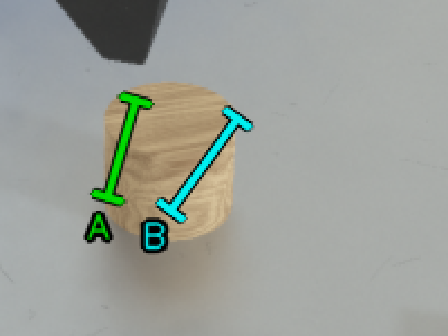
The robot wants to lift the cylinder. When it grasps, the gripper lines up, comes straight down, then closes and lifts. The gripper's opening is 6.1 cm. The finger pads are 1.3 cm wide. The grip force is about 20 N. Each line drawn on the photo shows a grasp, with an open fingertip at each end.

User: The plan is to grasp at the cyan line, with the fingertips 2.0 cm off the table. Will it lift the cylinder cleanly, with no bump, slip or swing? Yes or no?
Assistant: Yes
